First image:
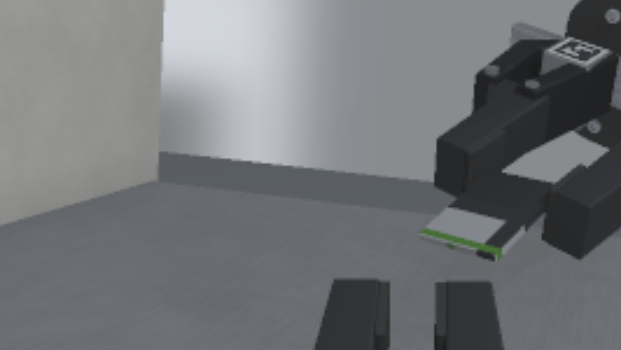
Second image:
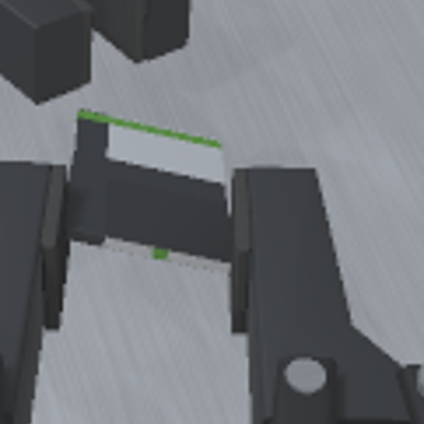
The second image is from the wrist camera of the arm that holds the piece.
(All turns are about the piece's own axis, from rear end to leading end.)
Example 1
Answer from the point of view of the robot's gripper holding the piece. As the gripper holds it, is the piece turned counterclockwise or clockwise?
Clockwise
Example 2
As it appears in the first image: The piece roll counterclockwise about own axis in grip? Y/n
Yes
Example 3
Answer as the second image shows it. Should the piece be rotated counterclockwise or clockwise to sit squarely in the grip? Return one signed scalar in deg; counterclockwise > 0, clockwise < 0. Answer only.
14
